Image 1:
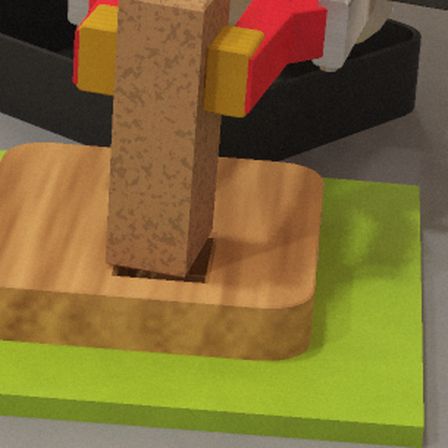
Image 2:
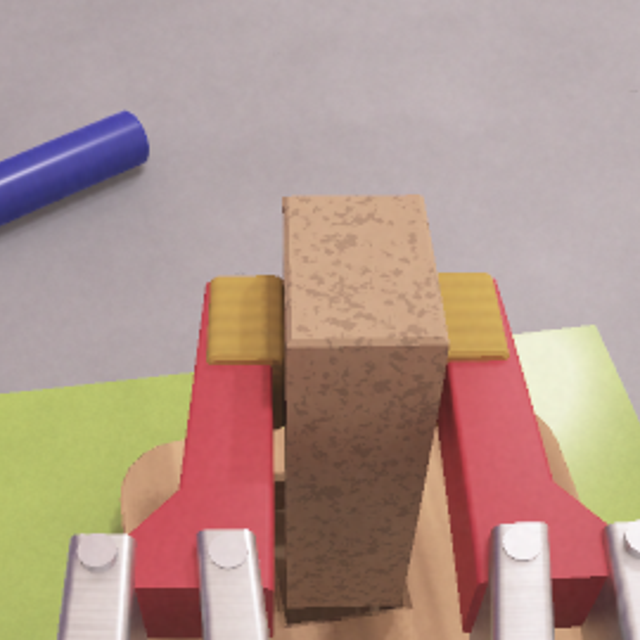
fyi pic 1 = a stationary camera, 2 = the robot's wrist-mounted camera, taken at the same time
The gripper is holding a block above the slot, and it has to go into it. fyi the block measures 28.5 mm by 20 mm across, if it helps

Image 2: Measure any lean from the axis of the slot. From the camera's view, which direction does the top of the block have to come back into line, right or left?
Right

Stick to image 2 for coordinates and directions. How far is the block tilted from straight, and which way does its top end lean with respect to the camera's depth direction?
1.8 degrees, top end away from the camera

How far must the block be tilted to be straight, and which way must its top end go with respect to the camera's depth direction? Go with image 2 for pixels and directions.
1.8 degrees, top end toward the camera

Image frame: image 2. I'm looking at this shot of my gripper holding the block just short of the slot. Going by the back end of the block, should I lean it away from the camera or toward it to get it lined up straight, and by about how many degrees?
Toward the camera, 1.8°

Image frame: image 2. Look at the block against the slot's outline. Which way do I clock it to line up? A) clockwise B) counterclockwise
B

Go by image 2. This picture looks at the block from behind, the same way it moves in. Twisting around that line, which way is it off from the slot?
Clockwise.

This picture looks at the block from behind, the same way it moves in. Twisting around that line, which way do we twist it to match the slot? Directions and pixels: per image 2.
Counterclockwise.

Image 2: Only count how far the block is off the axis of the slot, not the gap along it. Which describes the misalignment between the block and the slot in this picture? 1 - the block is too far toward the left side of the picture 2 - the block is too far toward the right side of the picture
2
